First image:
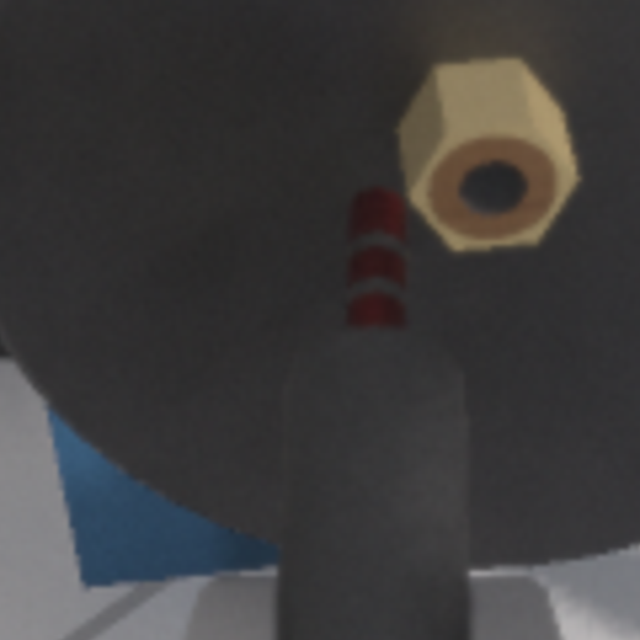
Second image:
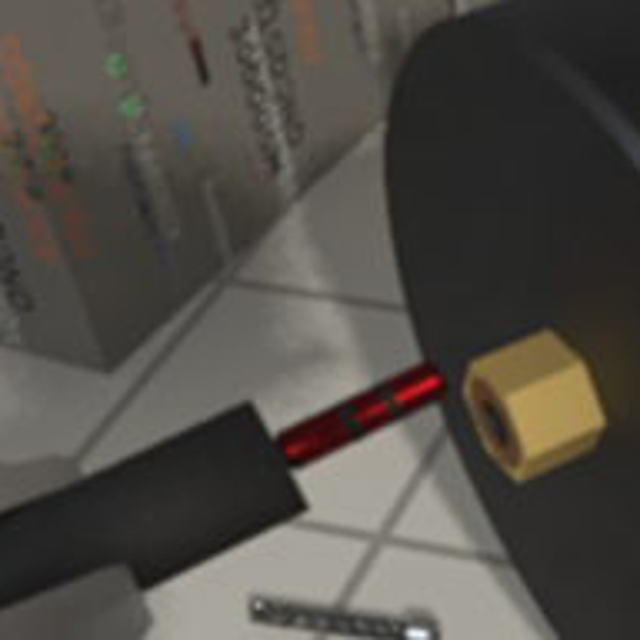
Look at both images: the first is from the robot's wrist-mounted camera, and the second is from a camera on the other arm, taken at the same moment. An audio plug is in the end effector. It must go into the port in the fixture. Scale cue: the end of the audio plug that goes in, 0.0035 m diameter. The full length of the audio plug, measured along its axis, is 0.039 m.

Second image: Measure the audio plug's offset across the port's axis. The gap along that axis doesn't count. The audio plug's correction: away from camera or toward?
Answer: Toward the camera.
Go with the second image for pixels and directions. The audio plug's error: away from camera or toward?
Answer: Away from the camera.
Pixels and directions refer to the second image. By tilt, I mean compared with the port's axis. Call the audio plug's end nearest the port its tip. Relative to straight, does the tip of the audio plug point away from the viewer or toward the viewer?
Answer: toward
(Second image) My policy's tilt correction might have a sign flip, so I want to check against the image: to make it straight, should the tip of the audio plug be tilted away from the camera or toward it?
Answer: The tip should be tilted away from the camera.
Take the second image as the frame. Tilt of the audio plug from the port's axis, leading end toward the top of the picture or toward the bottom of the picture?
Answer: Up
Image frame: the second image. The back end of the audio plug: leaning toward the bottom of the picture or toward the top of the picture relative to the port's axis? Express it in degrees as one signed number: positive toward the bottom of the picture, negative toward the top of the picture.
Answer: 3
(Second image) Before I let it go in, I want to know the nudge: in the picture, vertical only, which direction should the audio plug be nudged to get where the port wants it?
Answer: Down
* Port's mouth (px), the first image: x=493, y=188
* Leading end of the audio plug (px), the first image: x=377, y=201
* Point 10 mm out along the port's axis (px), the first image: x=514, y=294
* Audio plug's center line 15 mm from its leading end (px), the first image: x=375, y=399
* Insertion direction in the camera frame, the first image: [-0.08, -0.57, 0.81]
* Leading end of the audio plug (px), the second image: x=441, y=376
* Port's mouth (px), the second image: x=495, y=423
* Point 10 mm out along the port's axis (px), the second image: x=380, y=474
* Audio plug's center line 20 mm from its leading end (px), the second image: x=209, y=489
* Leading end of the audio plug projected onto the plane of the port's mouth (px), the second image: x=450, y=372
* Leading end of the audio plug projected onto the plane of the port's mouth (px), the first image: x=376, y=192
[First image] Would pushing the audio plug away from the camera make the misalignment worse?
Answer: No
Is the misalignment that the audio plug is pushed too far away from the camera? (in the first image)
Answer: No
